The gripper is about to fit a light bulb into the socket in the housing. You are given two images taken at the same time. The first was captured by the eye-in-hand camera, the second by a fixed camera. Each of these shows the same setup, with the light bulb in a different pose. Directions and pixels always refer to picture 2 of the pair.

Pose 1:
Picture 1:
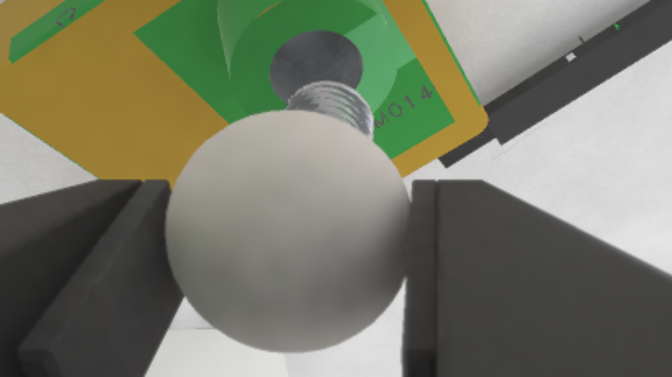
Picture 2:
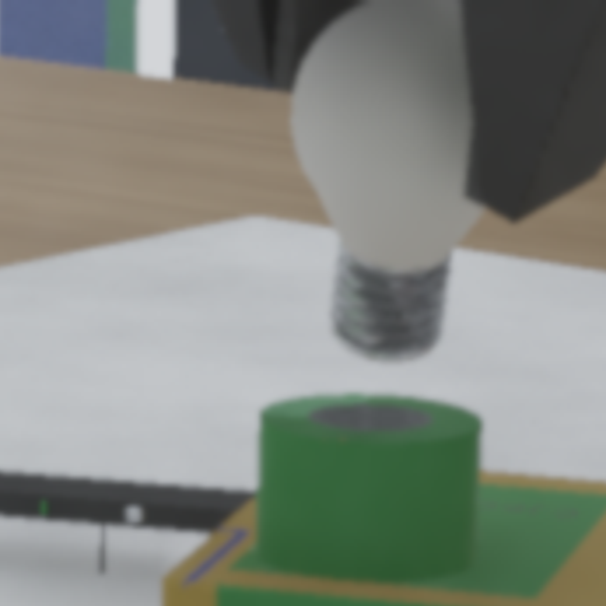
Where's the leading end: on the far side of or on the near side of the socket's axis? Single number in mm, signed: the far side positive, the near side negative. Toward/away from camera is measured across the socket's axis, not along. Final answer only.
1.0
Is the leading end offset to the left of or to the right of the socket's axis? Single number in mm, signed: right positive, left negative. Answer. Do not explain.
1.2
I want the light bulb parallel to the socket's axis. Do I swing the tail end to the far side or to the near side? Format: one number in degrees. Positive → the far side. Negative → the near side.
24

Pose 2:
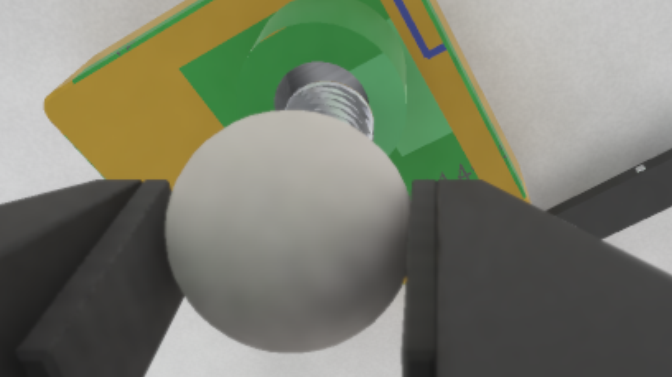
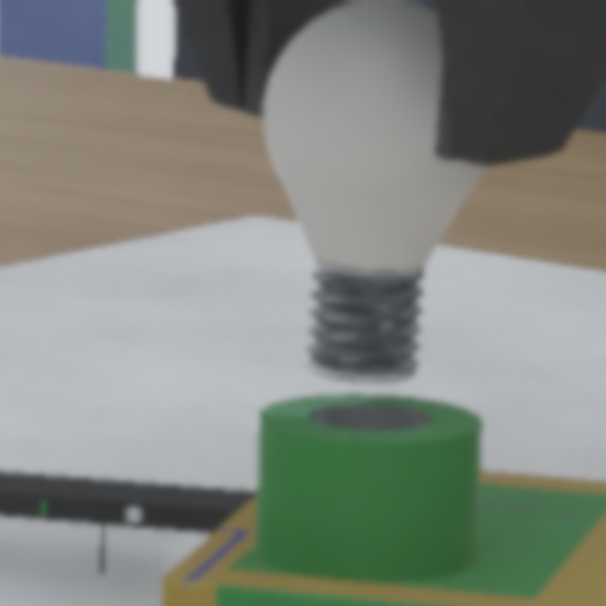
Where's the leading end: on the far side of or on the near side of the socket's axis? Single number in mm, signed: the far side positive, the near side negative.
1.0
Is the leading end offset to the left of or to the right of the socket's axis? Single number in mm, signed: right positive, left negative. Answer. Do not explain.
-1.2
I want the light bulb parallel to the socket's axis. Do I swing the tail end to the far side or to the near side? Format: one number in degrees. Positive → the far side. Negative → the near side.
2

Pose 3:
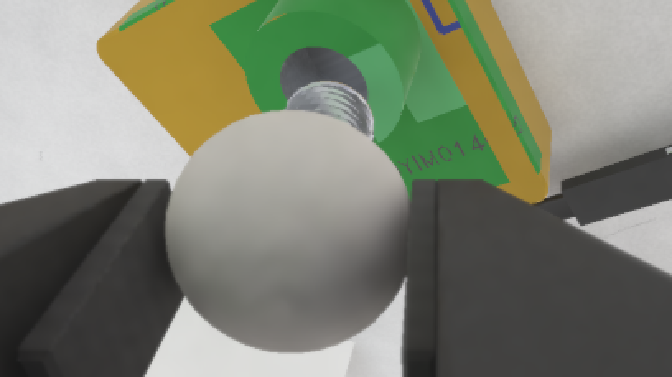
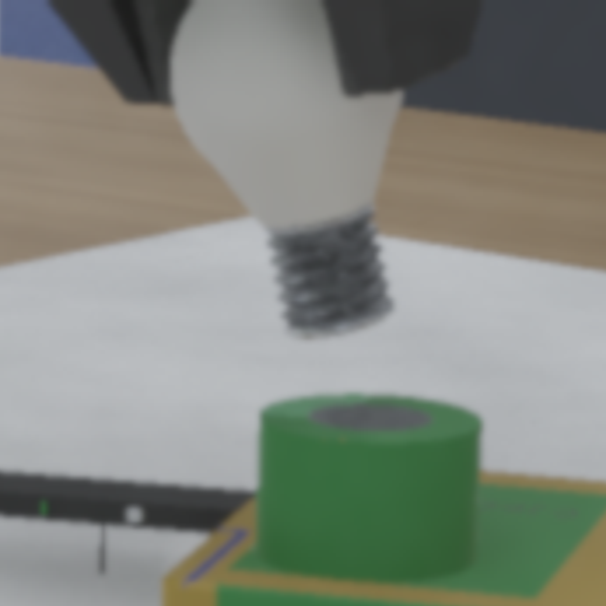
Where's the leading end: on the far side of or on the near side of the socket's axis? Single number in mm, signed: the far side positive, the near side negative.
1.6
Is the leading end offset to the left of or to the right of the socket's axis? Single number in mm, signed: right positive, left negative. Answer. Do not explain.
-3.5
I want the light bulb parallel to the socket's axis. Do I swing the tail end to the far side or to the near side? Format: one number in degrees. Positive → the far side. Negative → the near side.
2

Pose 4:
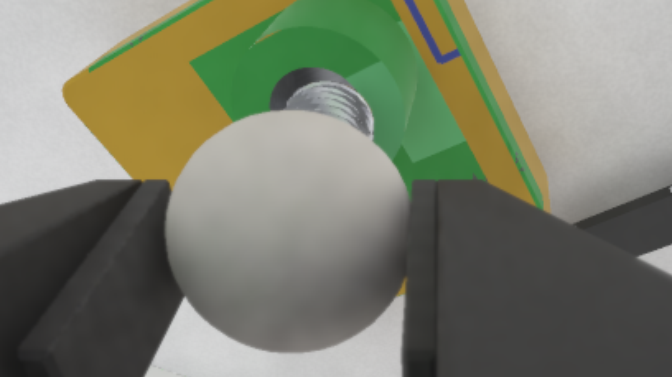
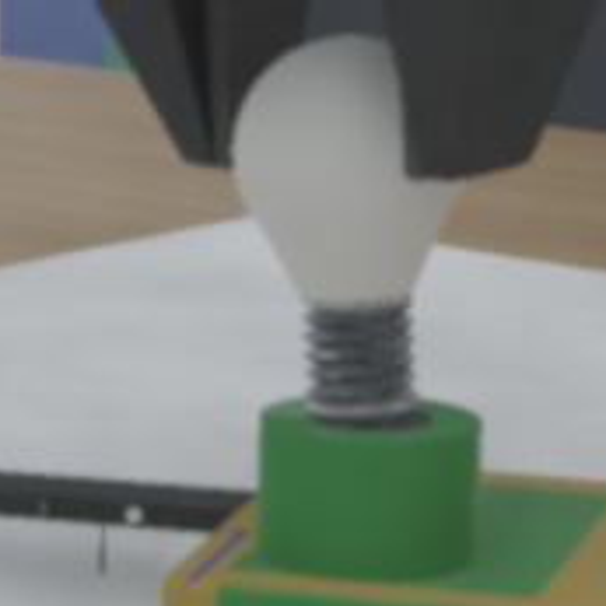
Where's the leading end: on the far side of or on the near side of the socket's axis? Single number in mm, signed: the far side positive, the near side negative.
1.7
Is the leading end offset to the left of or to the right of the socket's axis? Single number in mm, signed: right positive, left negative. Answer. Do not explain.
-0.9
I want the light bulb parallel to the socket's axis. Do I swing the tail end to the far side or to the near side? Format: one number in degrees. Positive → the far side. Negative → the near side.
-2

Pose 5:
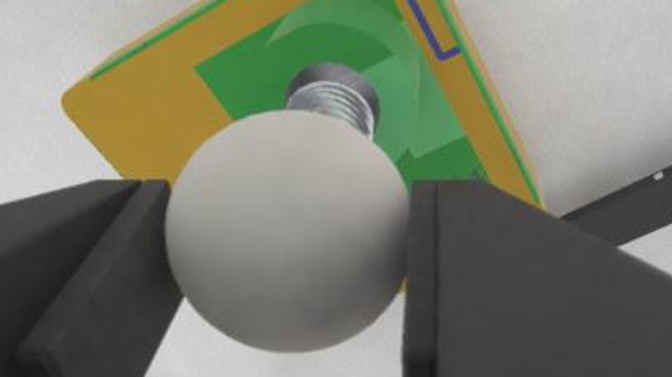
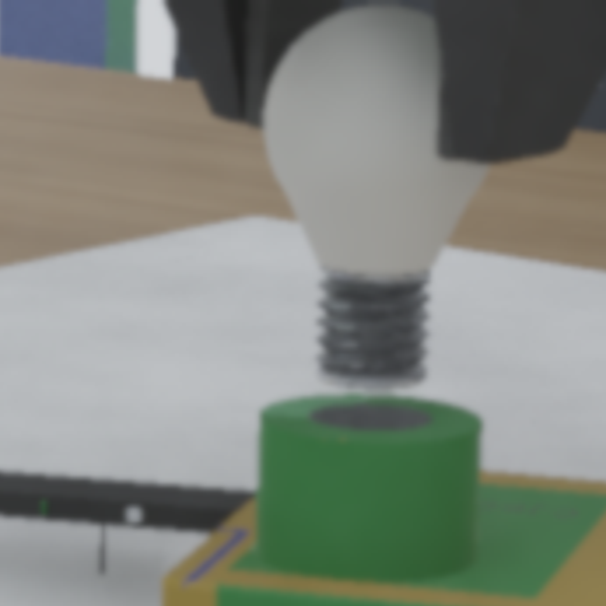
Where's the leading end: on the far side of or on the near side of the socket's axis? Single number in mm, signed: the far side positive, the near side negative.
0.2
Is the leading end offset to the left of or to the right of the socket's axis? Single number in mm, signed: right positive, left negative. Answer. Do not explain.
-0.2
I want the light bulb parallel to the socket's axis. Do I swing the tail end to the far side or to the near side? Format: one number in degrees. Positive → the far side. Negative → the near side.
0

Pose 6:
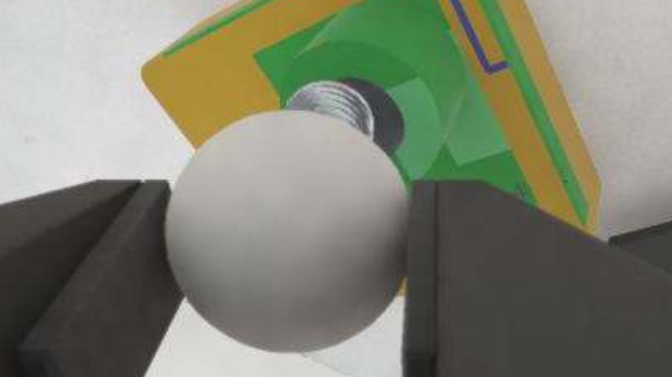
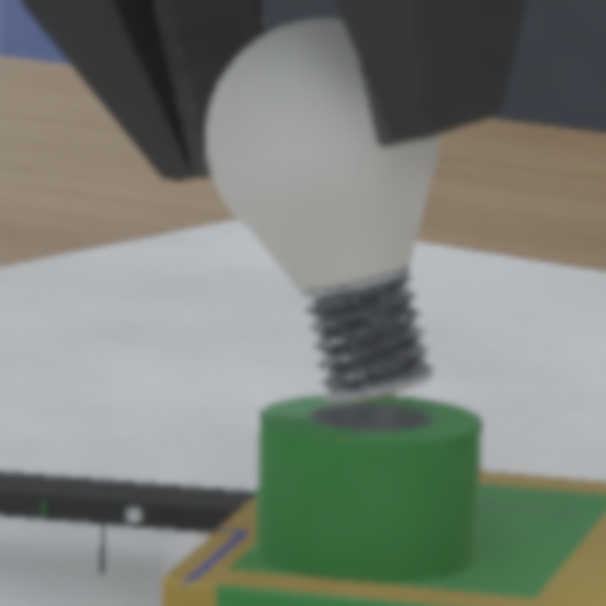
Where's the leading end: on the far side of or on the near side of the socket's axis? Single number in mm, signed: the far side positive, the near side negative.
-2.9
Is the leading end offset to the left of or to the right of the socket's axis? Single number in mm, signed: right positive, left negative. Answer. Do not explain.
0.9
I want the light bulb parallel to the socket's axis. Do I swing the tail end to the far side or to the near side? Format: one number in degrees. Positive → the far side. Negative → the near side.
-5
